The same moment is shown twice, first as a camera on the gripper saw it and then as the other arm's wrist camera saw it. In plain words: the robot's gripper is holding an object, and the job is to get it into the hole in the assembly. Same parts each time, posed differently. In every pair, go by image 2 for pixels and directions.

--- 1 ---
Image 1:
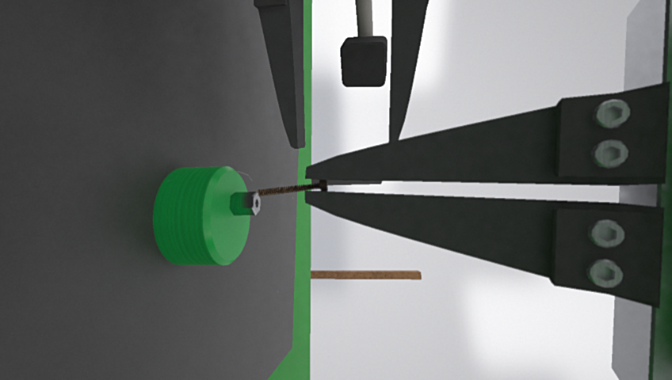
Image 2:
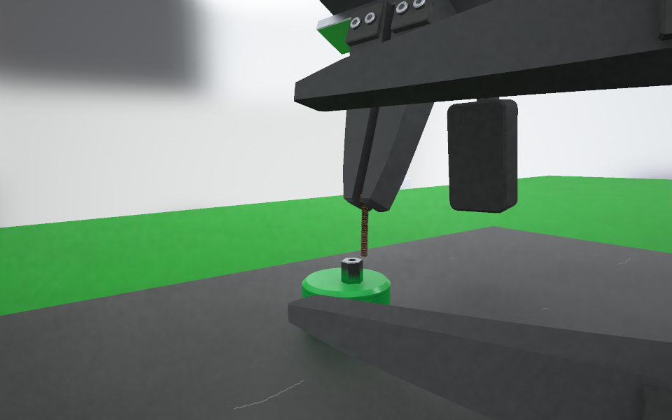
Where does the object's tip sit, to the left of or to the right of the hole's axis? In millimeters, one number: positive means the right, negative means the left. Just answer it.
5.0
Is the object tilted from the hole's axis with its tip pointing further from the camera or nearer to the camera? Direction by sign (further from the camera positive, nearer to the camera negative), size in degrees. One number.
8
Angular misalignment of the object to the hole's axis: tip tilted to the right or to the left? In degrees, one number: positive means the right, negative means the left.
-1
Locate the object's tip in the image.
[364, 255]
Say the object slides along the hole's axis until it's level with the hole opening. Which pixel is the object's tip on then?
[364, 260]
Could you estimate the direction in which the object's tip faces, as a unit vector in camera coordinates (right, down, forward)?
[0.00, 0.96, 0.27]
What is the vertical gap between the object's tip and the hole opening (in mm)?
1.8

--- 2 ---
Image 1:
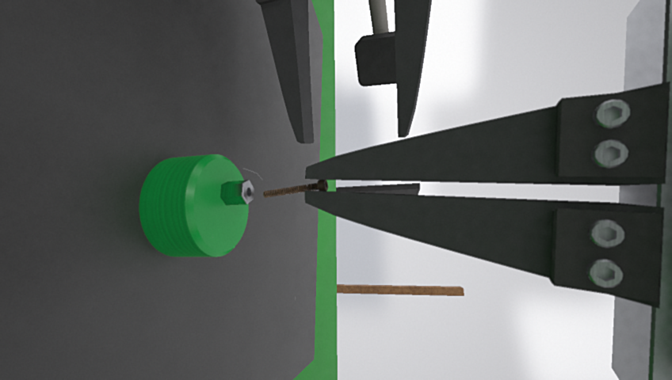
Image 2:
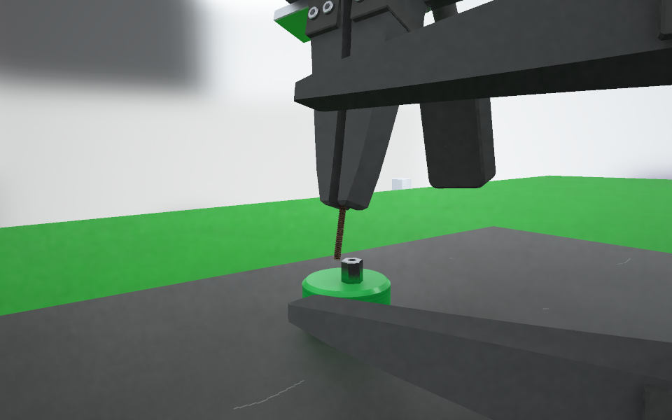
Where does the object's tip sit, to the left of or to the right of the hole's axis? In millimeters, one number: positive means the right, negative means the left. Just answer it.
-6.3
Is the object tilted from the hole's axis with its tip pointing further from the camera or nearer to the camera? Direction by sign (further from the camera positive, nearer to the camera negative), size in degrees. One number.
-1
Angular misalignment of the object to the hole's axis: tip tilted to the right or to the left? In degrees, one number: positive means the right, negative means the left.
-7
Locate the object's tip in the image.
[336, 259]
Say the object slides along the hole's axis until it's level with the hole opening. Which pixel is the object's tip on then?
[336, 264]
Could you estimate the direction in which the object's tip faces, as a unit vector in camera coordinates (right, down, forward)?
[-0.11, 0.99, 0.13]
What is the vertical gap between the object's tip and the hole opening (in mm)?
2.0

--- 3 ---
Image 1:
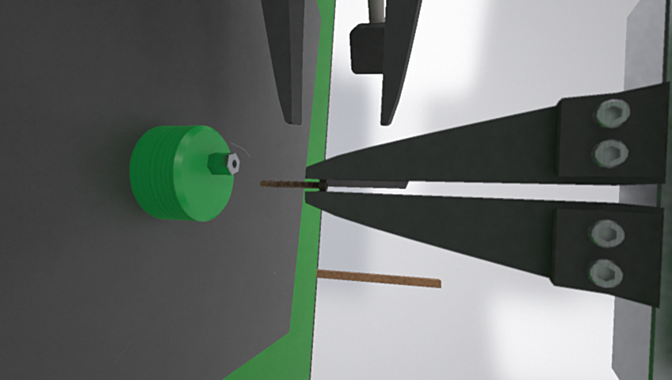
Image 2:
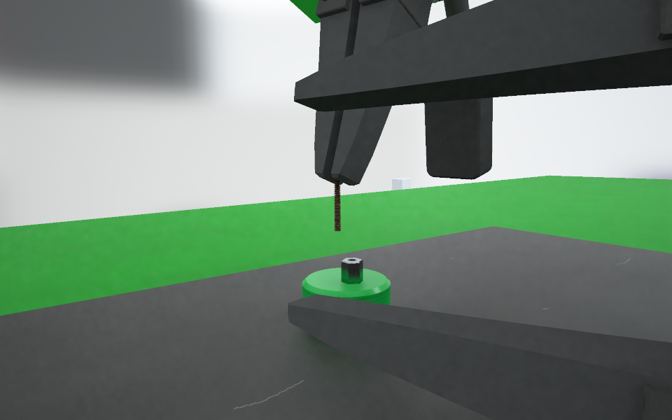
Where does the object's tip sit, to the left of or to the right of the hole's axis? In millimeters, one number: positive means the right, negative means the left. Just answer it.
-6.1
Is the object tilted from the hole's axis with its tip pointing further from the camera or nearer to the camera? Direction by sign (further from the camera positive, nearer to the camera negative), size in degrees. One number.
0
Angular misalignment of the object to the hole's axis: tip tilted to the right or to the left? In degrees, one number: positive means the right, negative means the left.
0
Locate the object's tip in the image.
[337, 230]
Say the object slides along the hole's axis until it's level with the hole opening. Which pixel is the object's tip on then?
[337, 257]
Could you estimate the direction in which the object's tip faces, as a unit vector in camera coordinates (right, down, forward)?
[0.01, 0.99, 0.13]
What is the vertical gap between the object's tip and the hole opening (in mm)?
11.6
